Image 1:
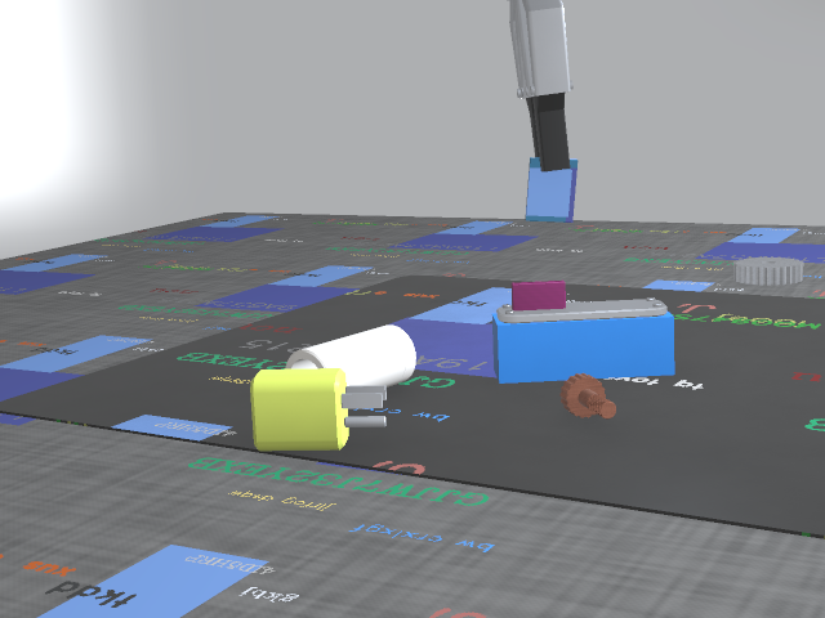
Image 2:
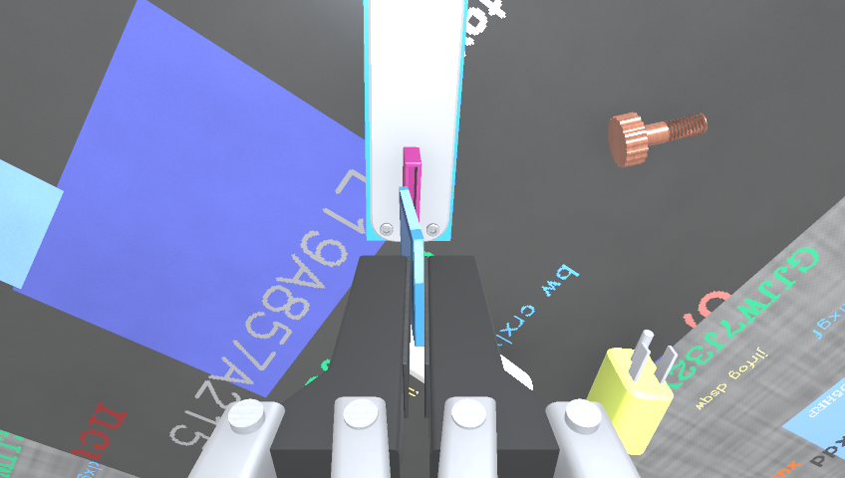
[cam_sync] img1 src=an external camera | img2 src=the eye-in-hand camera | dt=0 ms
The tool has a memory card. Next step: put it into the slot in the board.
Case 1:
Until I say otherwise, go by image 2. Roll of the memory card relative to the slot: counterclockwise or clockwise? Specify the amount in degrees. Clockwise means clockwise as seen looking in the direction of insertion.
Counterclockwise, 2°

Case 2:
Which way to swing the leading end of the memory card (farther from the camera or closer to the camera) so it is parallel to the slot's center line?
Closer

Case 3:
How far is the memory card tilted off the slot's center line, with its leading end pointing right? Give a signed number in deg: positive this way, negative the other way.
-4

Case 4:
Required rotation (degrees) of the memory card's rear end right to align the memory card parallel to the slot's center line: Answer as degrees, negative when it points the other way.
-4

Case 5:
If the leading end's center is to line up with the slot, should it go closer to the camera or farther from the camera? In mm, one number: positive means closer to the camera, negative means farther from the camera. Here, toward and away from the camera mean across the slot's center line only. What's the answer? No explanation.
-6.9

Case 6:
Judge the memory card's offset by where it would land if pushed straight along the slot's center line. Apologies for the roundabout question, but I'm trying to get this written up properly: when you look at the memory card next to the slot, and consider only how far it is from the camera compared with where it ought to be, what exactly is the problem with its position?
It's too close to the camera
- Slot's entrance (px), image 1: [538, 282]
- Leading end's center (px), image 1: [548, 221]
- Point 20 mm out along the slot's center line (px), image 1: [537, 243]
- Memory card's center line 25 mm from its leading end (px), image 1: [552, 172]
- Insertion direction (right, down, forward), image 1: [0.04, 0.98, 0.19]
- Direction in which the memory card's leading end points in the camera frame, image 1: [-0.05, 0.97, 0.25]
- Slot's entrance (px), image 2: [411, 204]
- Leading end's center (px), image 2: [404, 232]
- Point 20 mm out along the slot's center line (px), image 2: [414, 235]
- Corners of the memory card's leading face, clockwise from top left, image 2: [398, 186], [407, 186], [409, 274], [401, 275]
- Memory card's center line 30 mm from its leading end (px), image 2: [418, 291]
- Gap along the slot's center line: 30.3 mm
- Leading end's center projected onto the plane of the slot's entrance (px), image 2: [401, 184]
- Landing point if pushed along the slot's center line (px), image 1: [550, 280]
